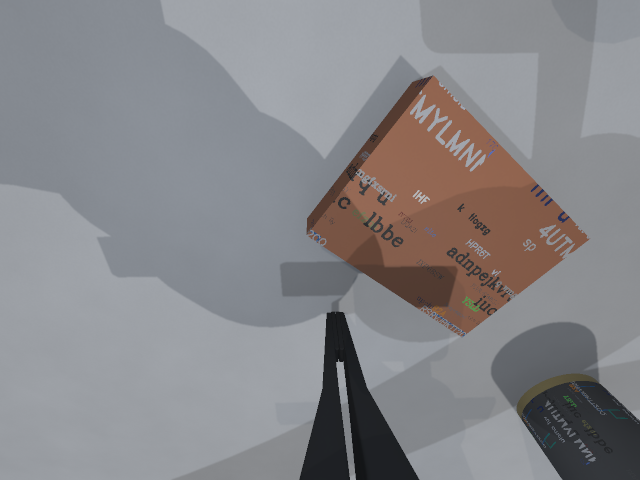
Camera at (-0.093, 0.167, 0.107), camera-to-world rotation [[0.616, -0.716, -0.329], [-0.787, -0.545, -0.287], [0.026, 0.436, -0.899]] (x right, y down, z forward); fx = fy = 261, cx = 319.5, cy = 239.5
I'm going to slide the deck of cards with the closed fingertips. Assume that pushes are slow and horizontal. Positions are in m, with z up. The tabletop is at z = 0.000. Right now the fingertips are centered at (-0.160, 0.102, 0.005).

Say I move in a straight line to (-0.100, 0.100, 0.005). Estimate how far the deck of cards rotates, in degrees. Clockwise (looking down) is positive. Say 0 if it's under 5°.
0
